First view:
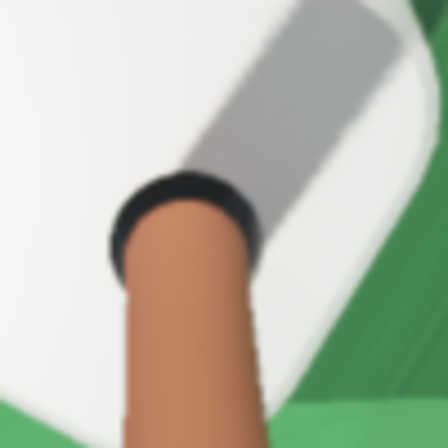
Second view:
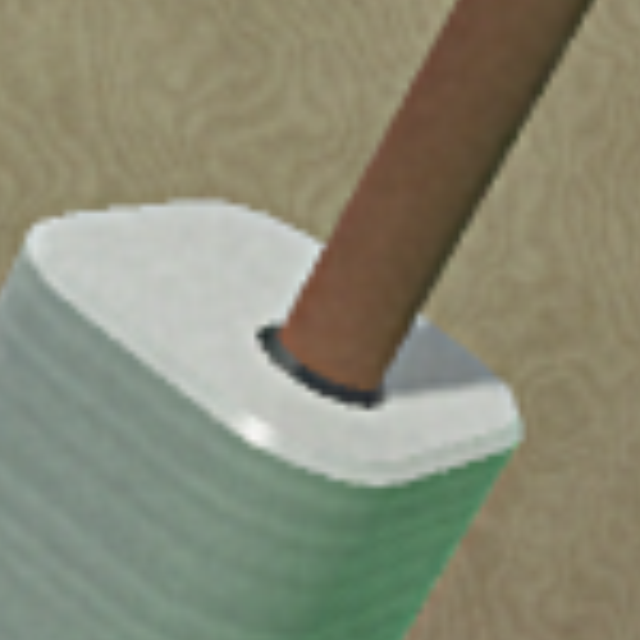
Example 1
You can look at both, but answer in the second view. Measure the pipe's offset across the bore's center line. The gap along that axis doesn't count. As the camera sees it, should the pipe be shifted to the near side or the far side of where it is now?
the far side
